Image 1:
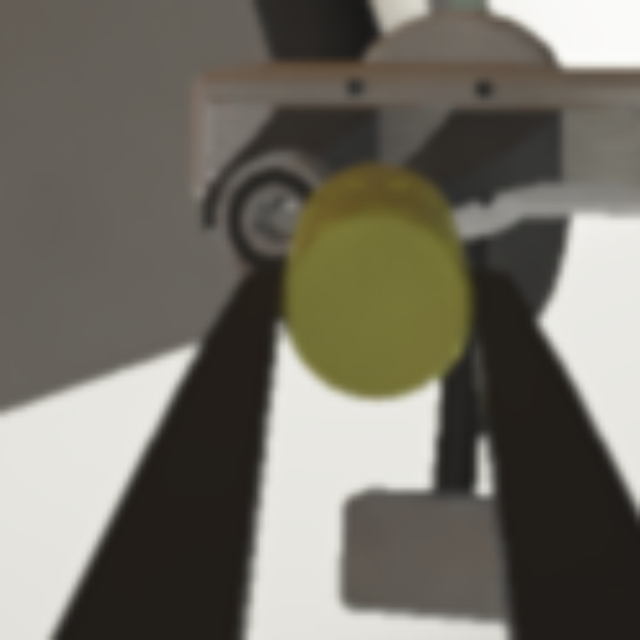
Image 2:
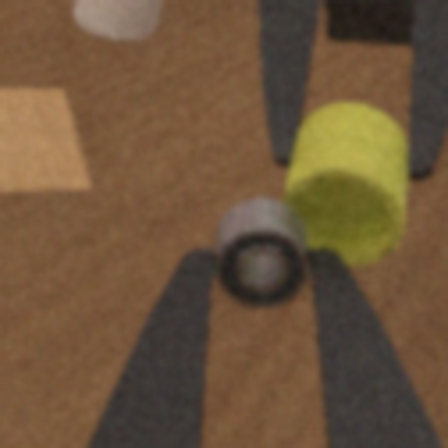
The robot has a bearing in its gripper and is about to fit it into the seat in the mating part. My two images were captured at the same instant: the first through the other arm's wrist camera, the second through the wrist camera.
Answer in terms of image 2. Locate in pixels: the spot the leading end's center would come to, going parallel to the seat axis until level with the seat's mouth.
(266,220)
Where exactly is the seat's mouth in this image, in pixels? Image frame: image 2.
(341,219)
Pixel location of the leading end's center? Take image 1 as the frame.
(275,220)
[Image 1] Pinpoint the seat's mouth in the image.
(376,248)
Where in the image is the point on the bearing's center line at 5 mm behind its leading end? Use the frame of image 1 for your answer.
(283,215)
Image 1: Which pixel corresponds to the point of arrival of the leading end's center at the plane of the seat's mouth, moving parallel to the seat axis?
(271,231)
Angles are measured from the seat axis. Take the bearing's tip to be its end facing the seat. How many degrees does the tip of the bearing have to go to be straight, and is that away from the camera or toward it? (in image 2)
9°, toward the camera
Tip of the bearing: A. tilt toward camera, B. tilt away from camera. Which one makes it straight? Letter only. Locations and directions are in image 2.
A
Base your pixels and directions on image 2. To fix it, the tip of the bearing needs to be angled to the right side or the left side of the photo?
It needs to be angled to the right side.
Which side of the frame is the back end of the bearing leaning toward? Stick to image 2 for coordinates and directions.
Right
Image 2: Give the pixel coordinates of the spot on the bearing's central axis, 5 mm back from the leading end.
(261,255)
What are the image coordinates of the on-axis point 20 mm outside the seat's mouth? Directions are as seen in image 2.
(330,296)
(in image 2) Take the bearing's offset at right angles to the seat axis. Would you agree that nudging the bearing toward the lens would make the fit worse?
No
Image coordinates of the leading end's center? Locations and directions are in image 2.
(261,239)
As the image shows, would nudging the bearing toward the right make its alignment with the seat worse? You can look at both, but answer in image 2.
No
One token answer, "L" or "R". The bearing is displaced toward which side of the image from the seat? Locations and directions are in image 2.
L
